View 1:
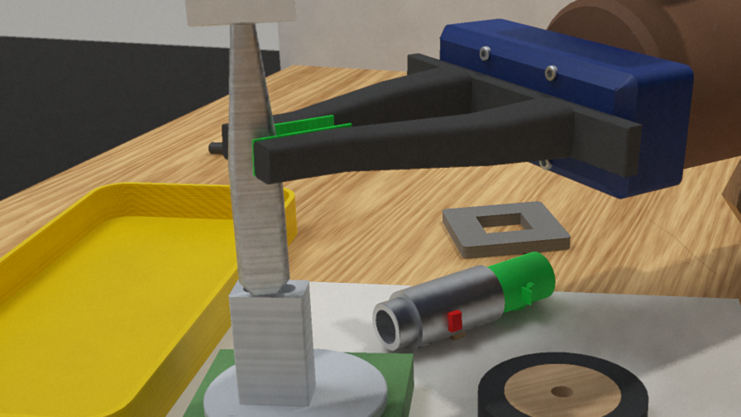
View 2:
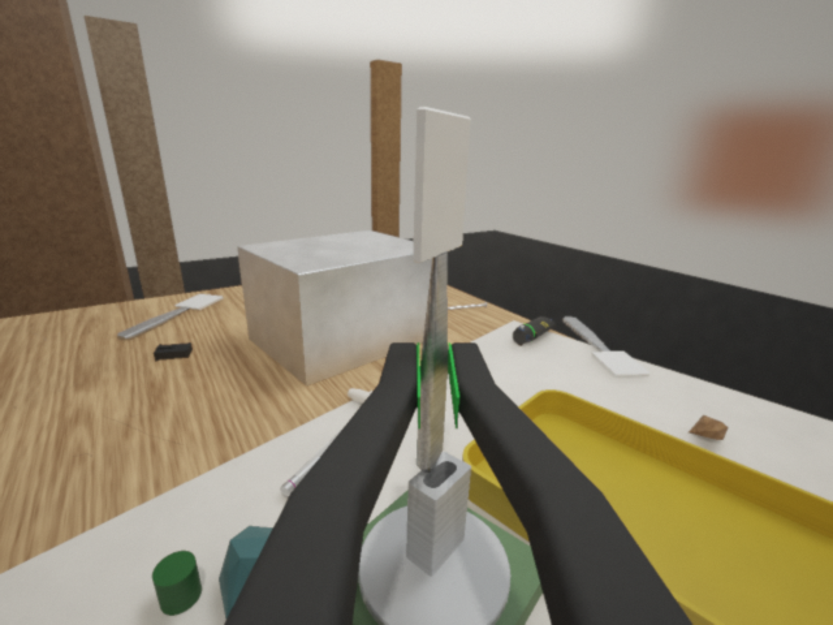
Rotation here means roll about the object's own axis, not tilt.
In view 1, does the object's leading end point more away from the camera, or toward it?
away
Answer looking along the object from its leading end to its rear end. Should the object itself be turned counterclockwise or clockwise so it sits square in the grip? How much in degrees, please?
clockwise, 28.5°
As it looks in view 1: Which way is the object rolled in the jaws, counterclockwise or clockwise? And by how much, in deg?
clockwise, 28.5°
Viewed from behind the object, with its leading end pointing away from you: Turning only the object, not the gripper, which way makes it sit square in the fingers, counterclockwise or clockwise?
counterclockwise
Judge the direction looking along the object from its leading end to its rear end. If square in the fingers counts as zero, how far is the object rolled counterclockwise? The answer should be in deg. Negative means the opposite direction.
+28.5
